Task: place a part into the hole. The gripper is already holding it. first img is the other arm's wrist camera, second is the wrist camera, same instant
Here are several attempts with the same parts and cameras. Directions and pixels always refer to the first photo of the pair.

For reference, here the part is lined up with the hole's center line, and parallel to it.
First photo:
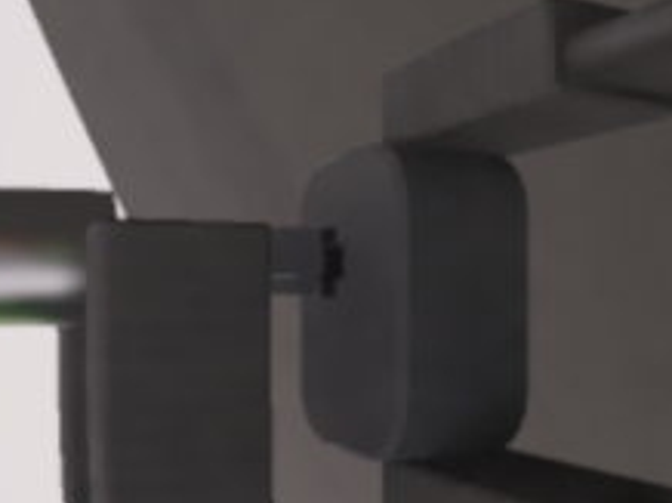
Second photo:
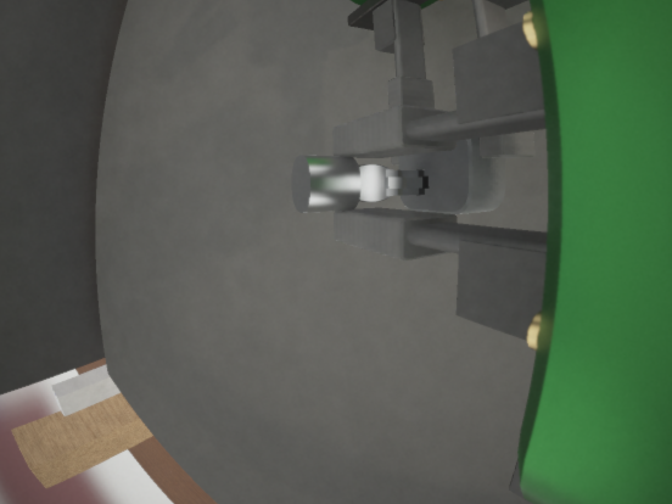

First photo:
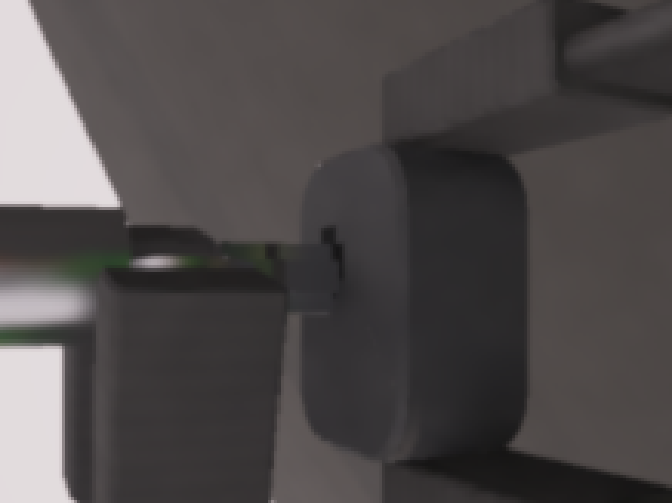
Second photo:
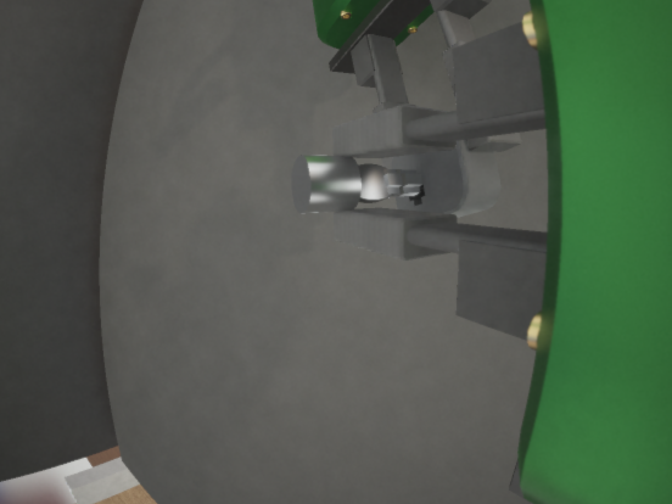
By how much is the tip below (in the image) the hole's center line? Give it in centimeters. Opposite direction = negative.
0.20
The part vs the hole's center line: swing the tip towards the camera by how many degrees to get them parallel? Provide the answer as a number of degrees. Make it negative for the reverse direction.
0
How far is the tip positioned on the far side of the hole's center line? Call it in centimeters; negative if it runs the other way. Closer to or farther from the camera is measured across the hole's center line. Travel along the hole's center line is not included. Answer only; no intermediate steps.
-0.28
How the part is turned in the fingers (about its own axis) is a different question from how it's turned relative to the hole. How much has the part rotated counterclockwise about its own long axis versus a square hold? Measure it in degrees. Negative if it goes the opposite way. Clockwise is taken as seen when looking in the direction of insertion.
17
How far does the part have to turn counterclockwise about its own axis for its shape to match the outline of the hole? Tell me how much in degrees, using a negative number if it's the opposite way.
-3
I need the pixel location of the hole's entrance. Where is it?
(328, 262)

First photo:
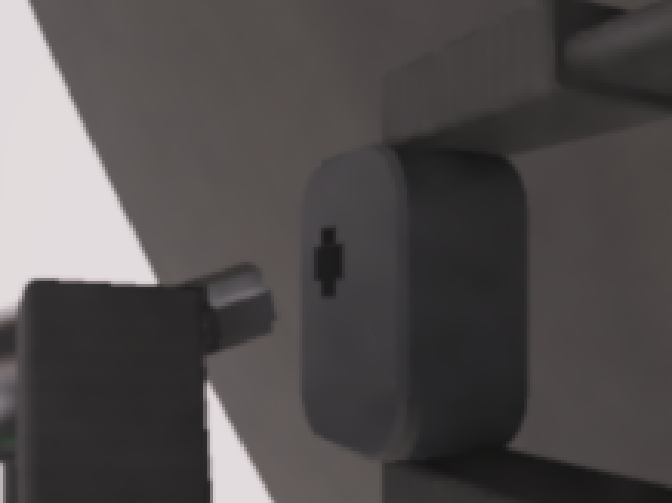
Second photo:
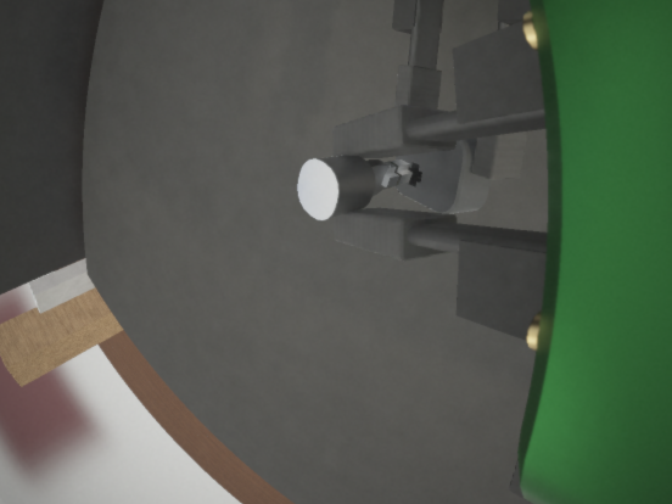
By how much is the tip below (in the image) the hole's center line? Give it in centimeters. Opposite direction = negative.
0.41
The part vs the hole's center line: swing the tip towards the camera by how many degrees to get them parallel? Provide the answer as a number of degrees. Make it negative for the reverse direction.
-2
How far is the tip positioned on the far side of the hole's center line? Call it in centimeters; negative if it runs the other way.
-0.23
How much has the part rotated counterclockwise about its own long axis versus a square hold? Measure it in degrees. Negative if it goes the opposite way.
-29
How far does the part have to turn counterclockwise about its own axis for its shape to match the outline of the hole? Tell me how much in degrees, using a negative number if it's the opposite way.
13
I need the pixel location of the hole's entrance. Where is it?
(328, 262)

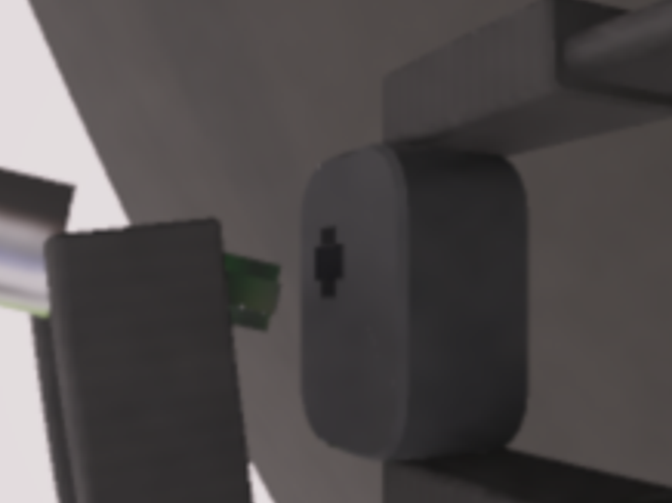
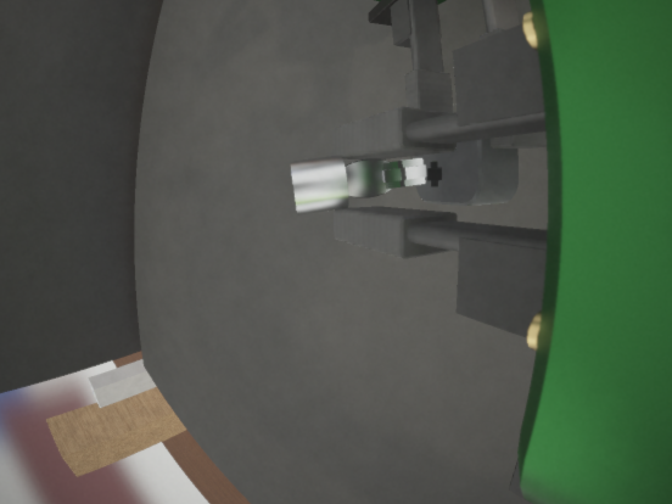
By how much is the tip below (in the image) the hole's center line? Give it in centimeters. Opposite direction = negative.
0.44
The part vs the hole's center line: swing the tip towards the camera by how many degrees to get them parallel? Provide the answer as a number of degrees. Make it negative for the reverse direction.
-8
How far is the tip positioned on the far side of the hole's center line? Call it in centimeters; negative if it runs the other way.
-0.11
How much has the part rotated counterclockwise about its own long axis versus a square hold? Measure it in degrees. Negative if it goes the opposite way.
-3
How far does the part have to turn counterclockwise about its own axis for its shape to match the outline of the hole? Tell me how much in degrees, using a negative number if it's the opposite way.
2
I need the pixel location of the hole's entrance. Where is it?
(328, 262)

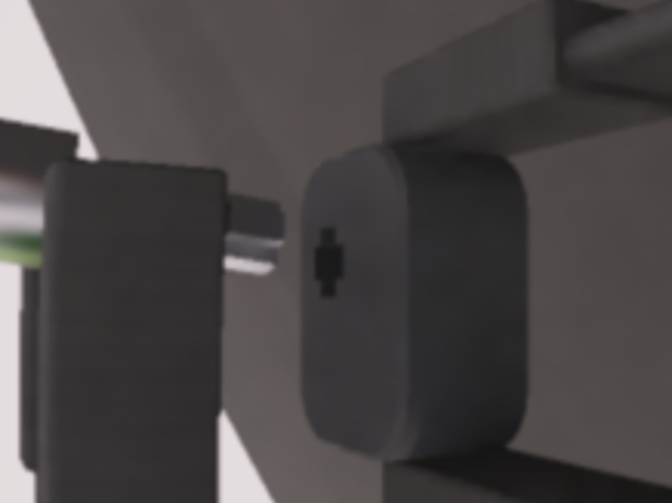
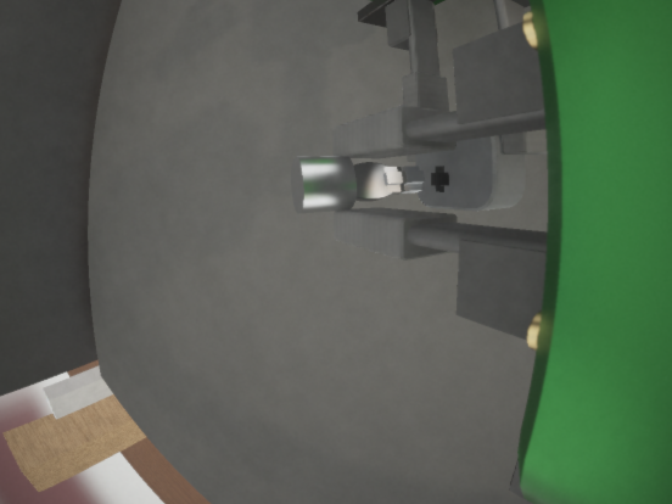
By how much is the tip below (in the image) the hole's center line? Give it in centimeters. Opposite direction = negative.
-0.26
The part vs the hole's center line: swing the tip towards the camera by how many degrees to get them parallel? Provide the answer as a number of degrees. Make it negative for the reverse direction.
-3
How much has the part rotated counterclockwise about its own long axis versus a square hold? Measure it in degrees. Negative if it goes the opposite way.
14
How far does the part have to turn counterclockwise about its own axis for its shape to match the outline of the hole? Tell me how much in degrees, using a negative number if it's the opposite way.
-15
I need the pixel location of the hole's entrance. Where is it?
(328, 262)

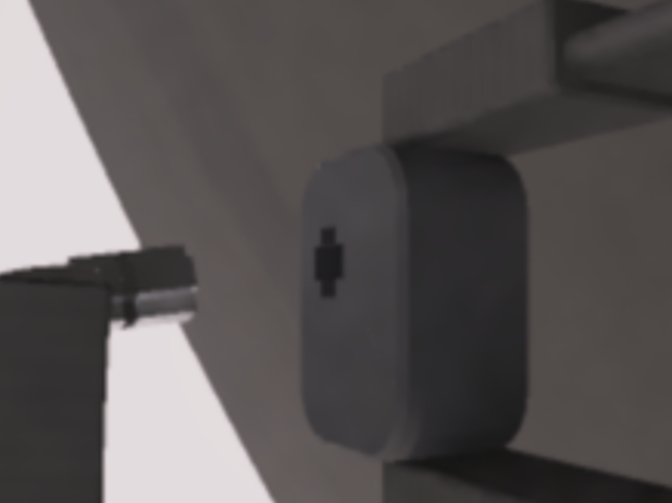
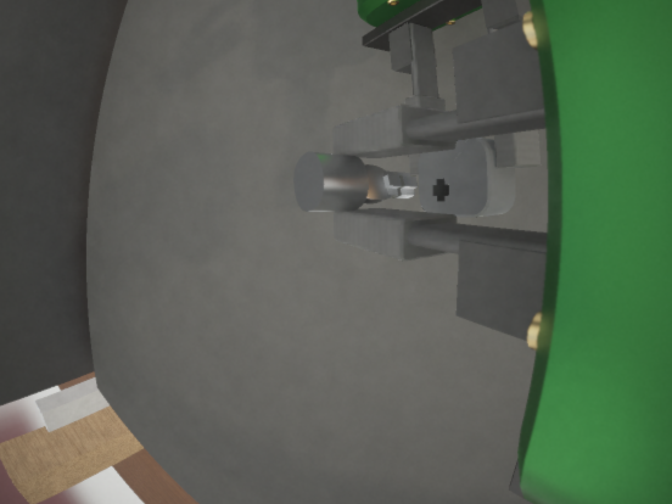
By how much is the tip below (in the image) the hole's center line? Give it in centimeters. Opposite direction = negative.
0.26
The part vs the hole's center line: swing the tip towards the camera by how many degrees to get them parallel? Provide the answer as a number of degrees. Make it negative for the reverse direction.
2
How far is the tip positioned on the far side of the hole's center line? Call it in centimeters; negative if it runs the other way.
-0.17
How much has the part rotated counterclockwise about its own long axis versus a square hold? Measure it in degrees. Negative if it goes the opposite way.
19
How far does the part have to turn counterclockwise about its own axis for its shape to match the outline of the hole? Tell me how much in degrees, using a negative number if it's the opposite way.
-17
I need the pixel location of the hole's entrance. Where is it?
(328, 262)
